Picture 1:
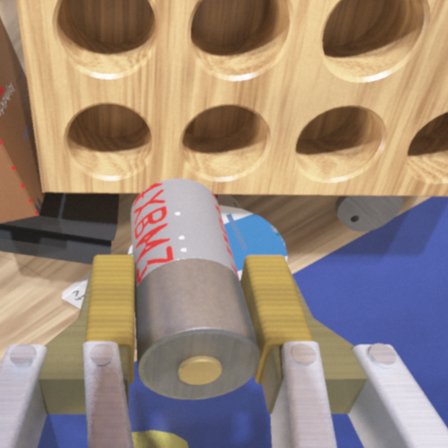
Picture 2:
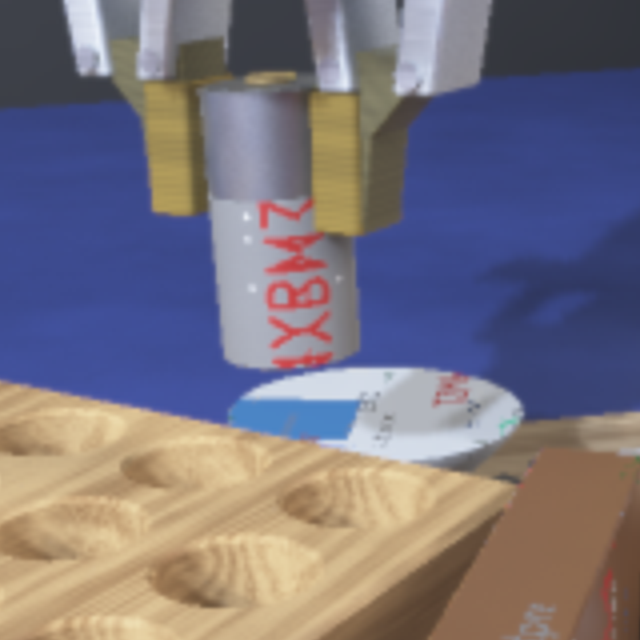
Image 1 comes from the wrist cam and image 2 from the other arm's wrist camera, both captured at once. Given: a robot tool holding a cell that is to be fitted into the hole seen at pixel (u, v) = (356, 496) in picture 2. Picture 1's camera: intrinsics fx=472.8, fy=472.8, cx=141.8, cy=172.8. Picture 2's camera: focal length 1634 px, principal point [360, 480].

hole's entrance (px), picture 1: [109, 143]
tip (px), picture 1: [174, 213]
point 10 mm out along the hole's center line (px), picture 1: [107, 161]
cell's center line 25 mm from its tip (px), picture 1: [184, 277]
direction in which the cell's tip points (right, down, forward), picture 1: [-0.05, -0.58, 0.81]
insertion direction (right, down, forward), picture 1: [0.00, -0.58, 0.81]
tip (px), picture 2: [292, 351]
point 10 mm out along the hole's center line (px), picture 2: [355, 445]
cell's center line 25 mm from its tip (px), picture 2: [282, 220]
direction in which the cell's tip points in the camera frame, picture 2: [0.06, 0.94, 0.34]
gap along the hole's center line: 22 mm
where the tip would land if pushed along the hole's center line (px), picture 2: [296, 461]
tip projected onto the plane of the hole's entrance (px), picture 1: [170, 169]
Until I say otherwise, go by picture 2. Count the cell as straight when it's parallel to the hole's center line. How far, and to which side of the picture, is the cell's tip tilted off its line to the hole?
2° to the right
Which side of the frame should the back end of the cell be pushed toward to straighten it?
Right
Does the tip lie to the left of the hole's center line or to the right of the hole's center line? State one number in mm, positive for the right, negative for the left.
-11
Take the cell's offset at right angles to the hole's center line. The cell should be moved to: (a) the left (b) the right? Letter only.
b
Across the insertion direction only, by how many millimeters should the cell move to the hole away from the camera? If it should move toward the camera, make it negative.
-20 mm
